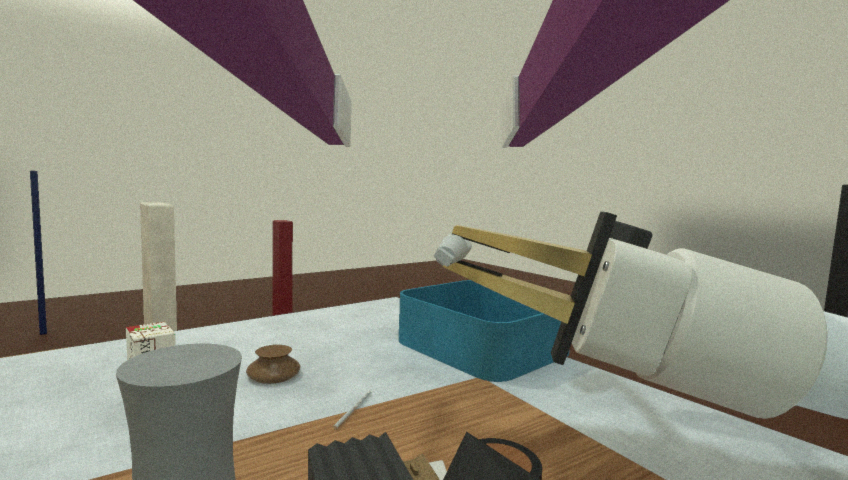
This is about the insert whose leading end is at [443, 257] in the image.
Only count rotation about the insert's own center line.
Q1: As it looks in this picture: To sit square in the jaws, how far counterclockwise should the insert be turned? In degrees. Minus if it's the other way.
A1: 18
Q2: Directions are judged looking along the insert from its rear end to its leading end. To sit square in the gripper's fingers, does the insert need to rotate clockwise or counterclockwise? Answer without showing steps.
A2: clockwise
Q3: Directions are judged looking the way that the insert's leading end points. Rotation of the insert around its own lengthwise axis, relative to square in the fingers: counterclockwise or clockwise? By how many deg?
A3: 18° counterclockwise
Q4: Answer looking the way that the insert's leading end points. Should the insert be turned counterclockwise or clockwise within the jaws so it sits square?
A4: clockwise
